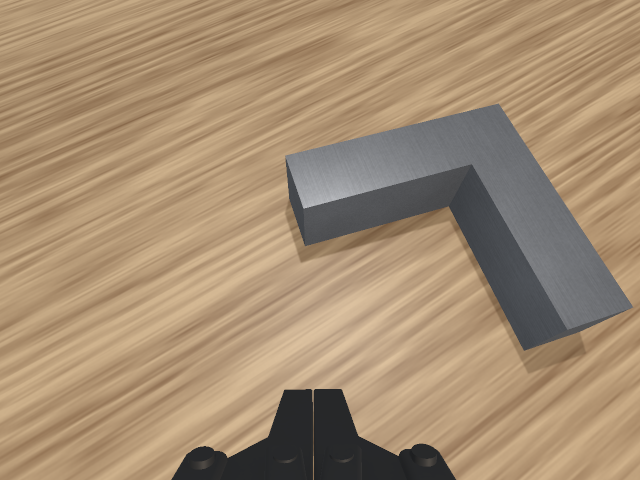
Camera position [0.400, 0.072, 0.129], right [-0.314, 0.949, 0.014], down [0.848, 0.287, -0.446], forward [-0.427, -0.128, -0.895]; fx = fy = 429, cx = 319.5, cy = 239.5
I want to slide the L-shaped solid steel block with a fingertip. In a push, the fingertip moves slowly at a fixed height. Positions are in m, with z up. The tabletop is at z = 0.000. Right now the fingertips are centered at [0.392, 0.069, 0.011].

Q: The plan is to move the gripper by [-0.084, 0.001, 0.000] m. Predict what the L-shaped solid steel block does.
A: It slides, and turns clockwise by about 30° (seen from above).
